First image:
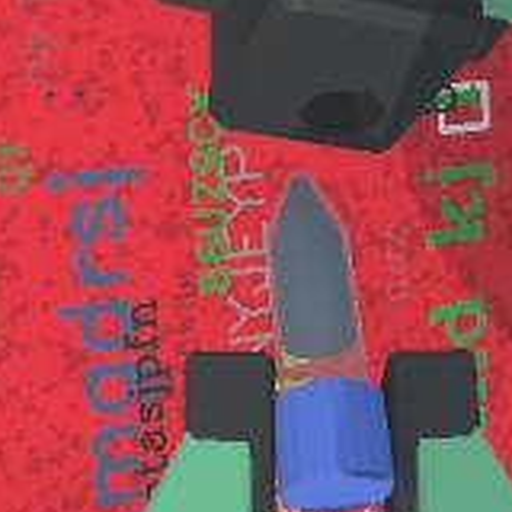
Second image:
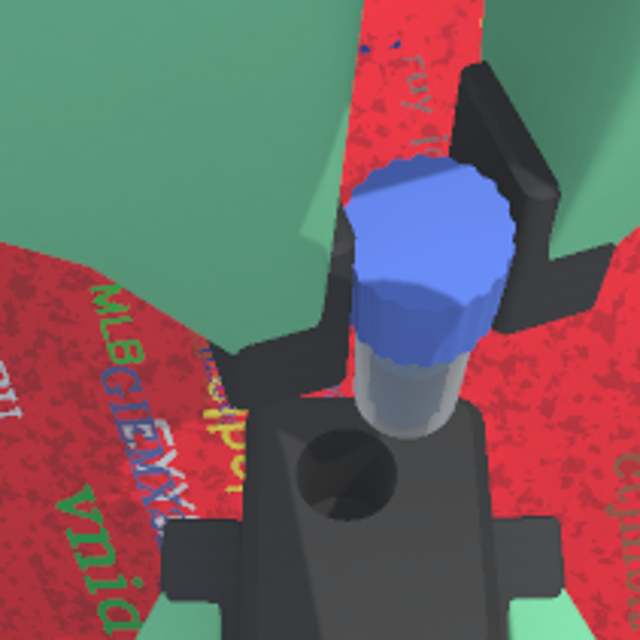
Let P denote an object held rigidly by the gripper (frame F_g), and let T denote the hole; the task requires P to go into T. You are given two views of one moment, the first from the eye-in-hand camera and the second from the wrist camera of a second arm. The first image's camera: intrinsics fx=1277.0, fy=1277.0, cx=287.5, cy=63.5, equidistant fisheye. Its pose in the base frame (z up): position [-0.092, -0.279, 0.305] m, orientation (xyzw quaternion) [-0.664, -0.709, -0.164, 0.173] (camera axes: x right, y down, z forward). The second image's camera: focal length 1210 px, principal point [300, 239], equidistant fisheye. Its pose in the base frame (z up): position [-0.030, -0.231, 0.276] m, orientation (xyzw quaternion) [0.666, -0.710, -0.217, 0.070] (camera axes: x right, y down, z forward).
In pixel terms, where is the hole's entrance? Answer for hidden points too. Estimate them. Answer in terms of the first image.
[342, 113]
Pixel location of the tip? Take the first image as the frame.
[298, 175]
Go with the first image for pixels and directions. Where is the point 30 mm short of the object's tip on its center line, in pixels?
[331, 443]
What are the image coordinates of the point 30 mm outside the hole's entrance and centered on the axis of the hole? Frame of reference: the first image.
[352, 386]
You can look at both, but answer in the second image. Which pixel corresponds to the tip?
[401, 418]
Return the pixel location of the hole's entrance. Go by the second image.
[346, 474]
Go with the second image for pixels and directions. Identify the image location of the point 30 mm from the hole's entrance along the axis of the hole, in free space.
[361, 285]
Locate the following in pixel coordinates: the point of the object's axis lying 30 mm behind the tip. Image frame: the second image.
[423, 266]
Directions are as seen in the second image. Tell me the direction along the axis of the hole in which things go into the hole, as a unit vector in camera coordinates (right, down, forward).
[0.00, 0.59, 0.81]
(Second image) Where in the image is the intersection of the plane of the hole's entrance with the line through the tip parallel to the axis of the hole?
[396, 455]
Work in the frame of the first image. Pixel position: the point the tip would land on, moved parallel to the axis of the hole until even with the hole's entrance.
[297, 114]
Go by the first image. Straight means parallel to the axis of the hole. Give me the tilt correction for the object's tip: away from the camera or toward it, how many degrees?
Toward the camera, 8°
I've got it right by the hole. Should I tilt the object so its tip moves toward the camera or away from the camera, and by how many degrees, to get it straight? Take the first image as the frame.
Tip toward the camera, 8°
